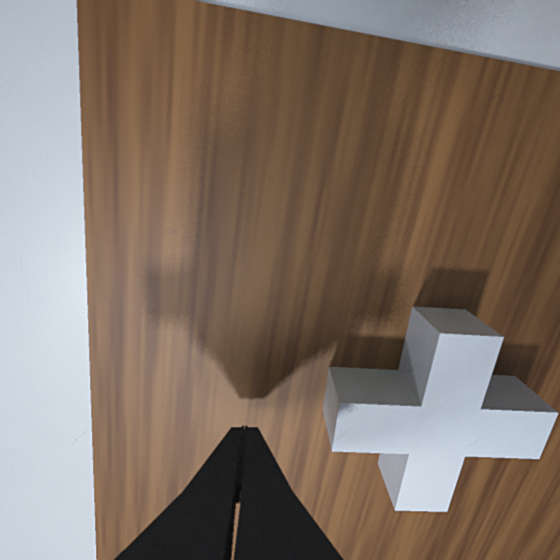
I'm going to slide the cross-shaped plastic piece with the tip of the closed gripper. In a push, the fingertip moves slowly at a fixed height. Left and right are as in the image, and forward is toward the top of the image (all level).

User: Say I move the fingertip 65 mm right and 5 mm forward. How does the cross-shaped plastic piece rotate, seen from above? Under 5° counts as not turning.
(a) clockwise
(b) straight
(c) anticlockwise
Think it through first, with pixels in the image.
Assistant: The push goes from (244, 433) to (394, 420).
In the image, it goes mostly right.
The center of mass is at (429, 411). Projected to the push's height, it's at (433, 415).
The push's line passes through the center of mass.
Pushing right, through the center of mass, slides it with almost no turn.
Answer: b

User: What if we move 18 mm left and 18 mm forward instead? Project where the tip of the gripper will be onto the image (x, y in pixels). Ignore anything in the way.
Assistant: (199, 399)
